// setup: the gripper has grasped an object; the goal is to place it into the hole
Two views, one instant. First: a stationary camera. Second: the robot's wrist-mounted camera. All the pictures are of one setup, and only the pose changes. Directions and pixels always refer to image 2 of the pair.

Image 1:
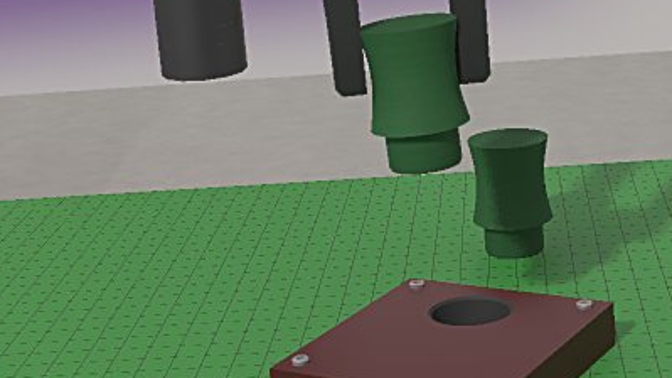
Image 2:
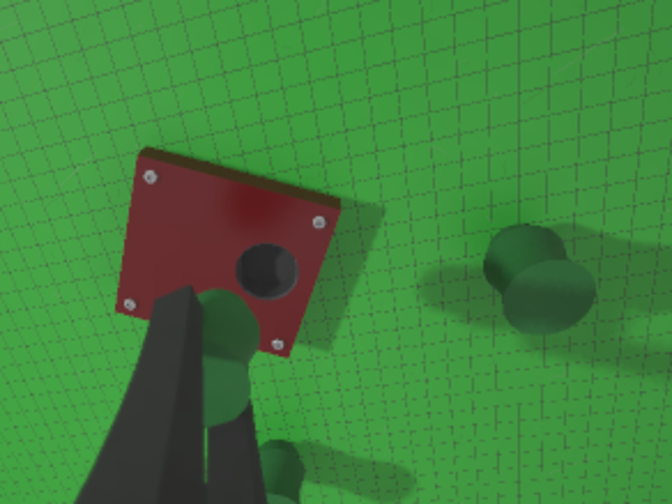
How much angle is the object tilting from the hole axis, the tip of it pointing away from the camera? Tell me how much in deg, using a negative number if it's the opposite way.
3
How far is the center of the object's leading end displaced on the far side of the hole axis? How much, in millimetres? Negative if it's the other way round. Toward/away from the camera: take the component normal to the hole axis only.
-3.6

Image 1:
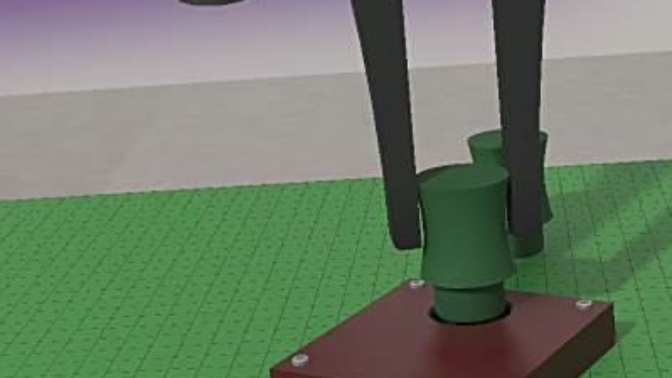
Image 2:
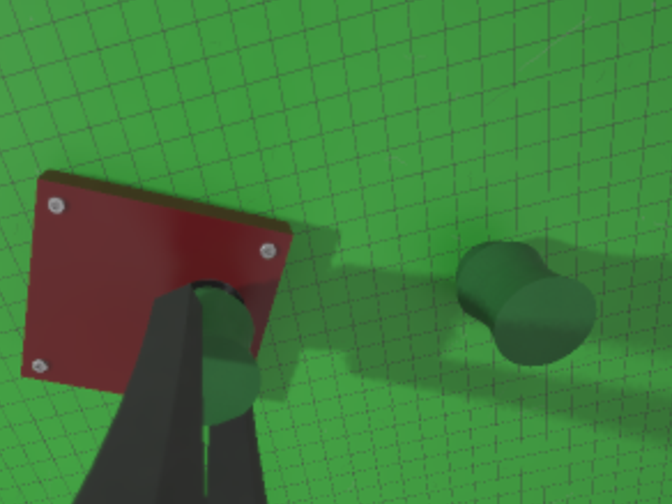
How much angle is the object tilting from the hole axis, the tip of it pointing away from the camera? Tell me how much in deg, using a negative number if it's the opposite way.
0
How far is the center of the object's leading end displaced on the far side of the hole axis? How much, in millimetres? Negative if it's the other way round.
0.0

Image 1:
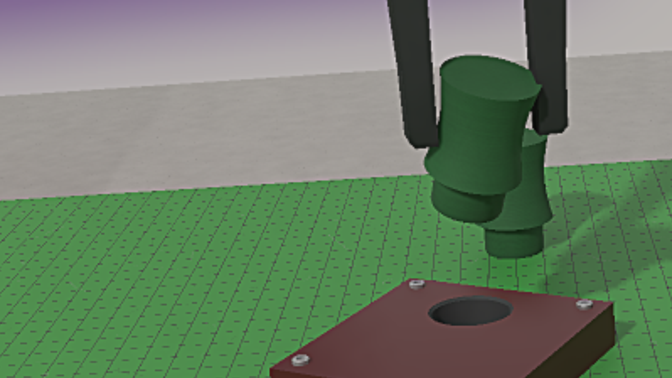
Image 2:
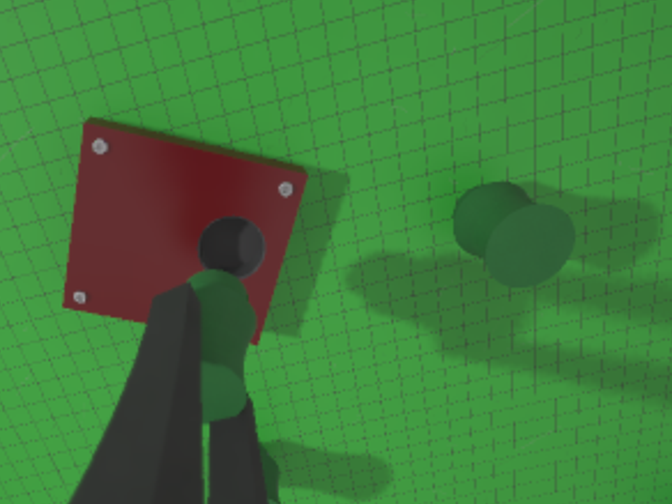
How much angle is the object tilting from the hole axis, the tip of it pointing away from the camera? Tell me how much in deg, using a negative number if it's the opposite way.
-16
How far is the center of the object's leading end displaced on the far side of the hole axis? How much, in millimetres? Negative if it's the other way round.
2.1

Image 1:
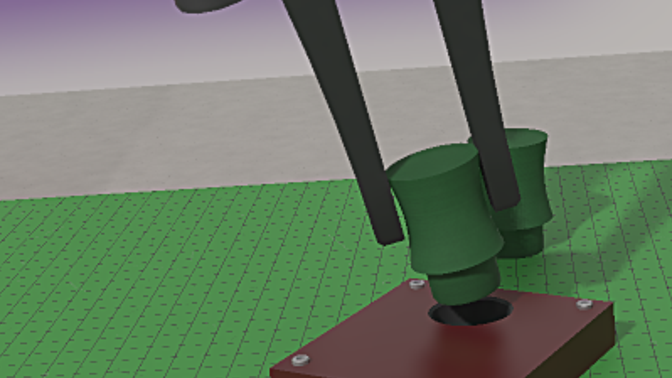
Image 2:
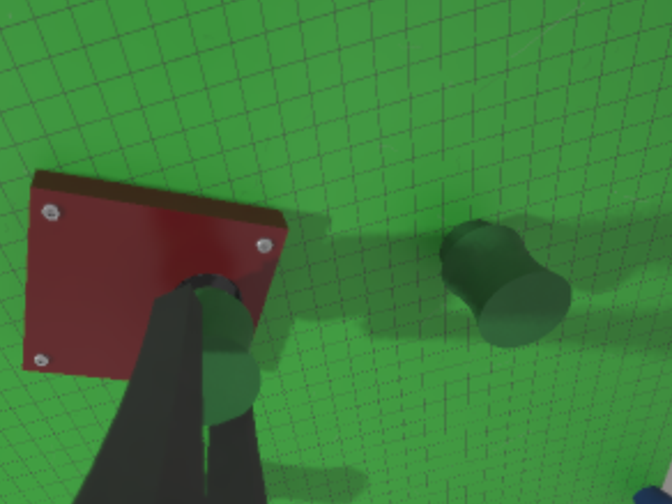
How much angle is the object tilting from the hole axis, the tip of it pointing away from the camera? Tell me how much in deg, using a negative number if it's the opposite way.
10
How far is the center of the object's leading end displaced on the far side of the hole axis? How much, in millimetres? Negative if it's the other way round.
-0.4

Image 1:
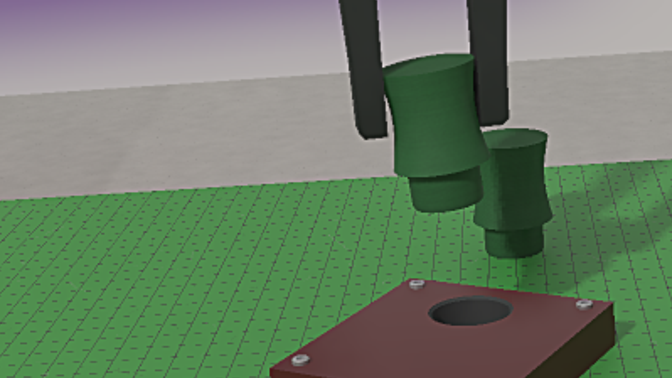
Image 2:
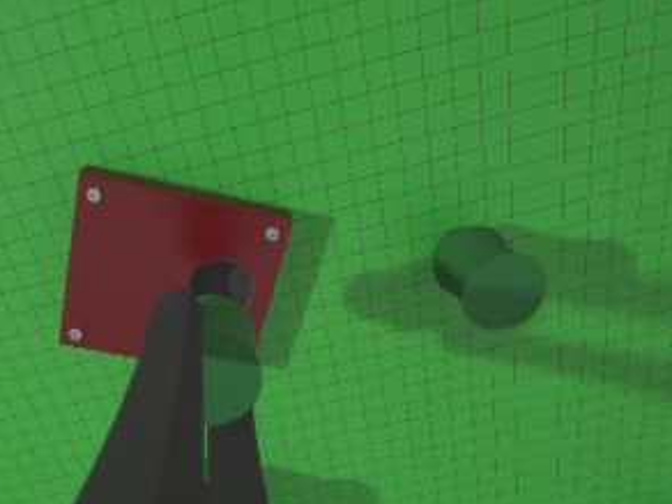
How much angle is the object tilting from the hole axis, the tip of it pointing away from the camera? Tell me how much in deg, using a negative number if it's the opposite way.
5
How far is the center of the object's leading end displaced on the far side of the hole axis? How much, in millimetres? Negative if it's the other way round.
-2.5
